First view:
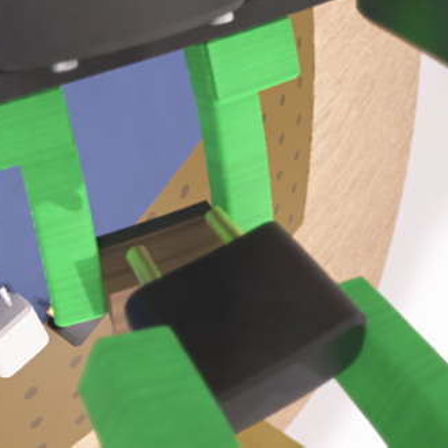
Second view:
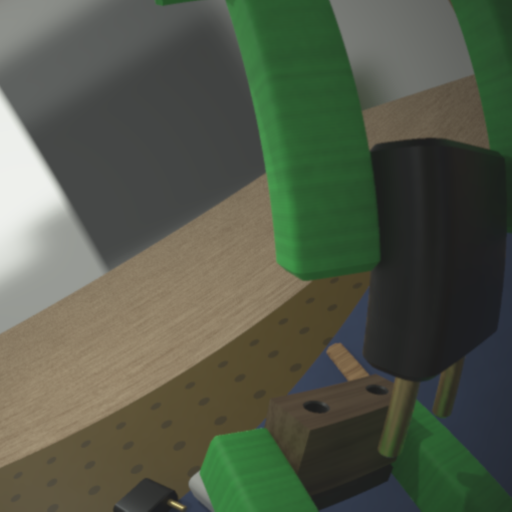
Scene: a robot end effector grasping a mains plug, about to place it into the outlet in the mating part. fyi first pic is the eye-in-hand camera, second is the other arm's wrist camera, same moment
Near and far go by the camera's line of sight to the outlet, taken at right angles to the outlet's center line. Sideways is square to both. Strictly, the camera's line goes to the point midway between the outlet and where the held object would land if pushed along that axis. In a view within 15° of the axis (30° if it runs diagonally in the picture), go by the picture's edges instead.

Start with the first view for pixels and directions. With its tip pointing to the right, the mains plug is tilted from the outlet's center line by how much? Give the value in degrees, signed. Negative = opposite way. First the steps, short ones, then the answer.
Tip at (175, 233)
30 mm back along its center line: (239, 325)
If it were straight, that would be at (229, 329)
The difference has a component of 10.7 px to the right
At about 5.82 px/mm, that's 10.7 / 5.82 = 1.8 mm
Its rear end leans asin(1.8 / 30) = 3° that way, so its tip points to the left
So: -3

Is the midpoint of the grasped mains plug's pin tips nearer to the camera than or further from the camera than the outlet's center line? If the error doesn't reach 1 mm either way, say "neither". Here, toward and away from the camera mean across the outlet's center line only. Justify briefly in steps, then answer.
The first view: tip at (175, 233), outlet at (179, 294)
The second view: tip at (417, 432), outlet at (348, 398)
Let g be the gap along the axis, d the offset away from the first view's camera, and s the offset to the right in the first view
s ≈ 5.7 mm
In the first view it looks -11.9 mm out along the axis: 0.74 g + 0.67 d - 0.02 s = -11.9
In the second view it looks 15.1 mm across the axis (right is positive): -0.92 d - 0.38 s = 15.1
Solving: g = 1.1 mm, d = -18.8 mm
So: nearer

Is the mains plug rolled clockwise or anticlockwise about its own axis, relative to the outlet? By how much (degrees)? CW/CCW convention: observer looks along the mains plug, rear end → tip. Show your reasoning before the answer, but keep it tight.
Across its tip, its midline runs from (126, 256) to (220, 209)
Matched to the outlet, that would run from (125, 252) to (221, 214)
So it's rolled about 6° anticlockwise
So: 6 degrees anticlockwise

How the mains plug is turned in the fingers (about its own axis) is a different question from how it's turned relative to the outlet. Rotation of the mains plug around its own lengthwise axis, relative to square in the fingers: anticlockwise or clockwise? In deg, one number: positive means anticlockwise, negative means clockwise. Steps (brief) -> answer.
Across its tip, its midline runs from (126, 256) to (220, 209)
Square in the fingers, that would run from (127, 236) to (218, 230)
So it's rolled about 27° anticlockwise
So: 27

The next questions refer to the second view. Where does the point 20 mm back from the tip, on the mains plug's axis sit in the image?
(441, 320)

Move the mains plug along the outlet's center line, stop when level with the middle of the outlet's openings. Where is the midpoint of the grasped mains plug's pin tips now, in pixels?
(415, 437)

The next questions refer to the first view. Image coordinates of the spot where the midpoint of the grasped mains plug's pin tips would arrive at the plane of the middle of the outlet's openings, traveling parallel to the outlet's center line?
(173, 230)

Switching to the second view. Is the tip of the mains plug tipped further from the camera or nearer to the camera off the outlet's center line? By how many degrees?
3 degrees further

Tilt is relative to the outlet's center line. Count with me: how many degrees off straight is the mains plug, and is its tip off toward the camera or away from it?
3 degrees, away from the camera.
